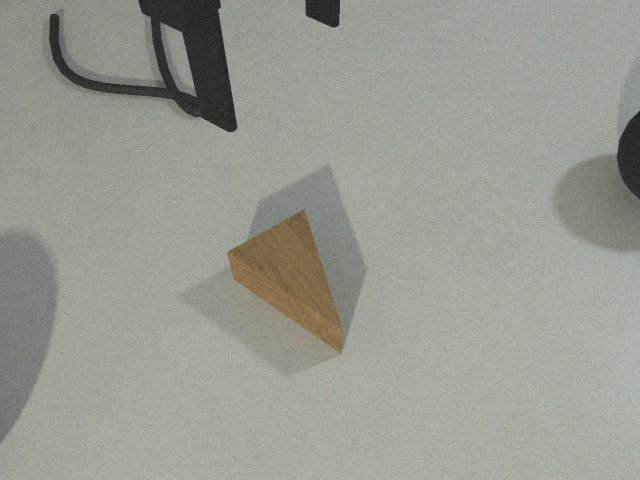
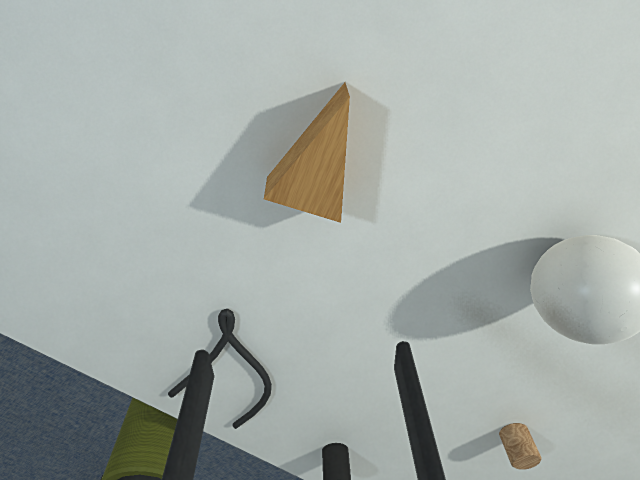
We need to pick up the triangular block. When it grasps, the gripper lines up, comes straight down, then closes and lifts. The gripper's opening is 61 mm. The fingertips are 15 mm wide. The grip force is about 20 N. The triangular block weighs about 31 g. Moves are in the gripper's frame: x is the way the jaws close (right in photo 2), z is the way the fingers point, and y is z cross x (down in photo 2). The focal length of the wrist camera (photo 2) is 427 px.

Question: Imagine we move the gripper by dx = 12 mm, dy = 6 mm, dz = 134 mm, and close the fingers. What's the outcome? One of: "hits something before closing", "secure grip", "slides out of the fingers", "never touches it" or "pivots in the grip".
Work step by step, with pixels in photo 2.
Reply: Open fingertips: (272, 189) and (373, 185)
Their height above the table: 19 mm
Way in: a finger hits the triangular block at (265, 199).
Answer: hits something before closing

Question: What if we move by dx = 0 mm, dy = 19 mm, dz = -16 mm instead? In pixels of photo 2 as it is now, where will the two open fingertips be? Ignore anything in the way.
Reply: (213, 440) and (398, 432)

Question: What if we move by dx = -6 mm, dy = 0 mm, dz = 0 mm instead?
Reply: (193, 363) and (376, 355)

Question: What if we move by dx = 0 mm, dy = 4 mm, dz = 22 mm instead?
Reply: (224, 322) and (383, 315)
